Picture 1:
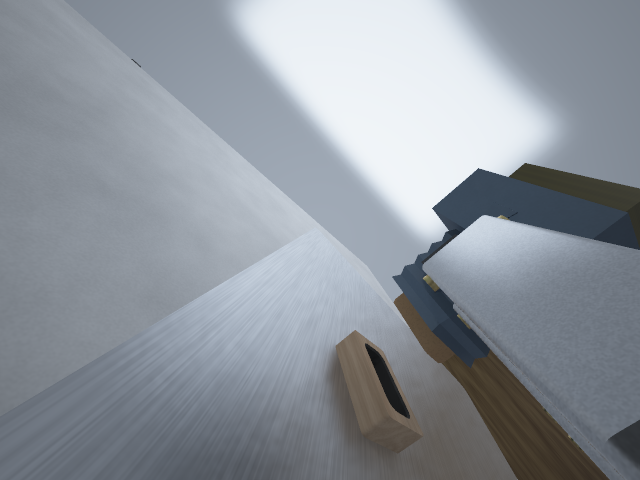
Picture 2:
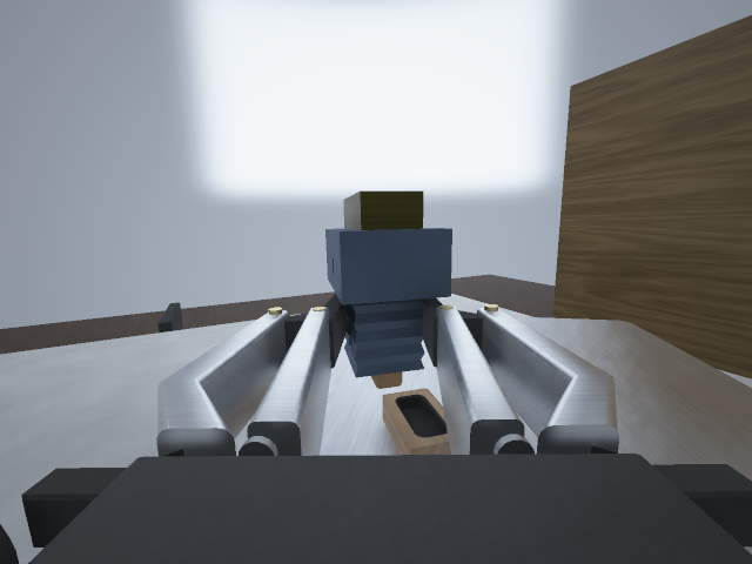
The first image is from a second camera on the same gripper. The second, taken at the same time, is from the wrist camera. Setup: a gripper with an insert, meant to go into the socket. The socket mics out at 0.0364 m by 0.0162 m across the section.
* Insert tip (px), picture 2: (381, 372)
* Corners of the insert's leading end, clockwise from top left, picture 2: (363, 361), (384, 358), (402, 385), (377, 389)
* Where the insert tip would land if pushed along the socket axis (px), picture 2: (382, 427)
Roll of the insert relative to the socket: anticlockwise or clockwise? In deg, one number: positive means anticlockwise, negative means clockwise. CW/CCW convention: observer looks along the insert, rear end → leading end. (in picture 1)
-1.6
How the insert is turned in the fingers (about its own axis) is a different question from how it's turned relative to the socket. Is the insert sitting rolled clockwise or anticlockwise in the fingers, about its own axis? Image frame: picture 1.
Anticlockwise
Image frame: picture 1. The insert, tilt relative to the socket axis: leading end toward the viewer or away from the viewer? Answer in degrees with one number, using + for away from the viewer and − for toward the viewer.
0.0
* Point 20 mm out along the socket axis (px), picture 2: (420, 378)
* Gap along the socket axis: 29 mm
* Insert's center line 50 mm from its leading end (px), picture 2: (379, 268)
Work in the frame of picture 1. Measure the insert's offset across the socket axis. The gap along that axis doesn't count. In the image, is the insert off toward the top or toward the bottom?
Top
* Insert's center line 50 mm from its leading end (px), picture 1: (513, 252)
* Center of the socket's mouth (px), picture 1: (385, 377)
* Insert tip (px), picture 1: (414, 329)
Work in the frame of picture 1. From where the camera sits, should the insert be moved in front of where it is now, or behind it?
behind
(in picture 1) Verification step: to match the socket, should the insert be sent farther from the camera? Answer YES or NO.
YES
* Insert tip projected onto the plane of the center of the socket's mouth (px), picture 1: (362, 369)
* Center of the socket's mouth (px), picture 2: (420, 413)
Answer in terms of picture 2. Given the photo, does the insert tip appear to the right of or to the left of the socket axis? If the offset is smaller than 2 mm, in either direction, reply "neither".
Left
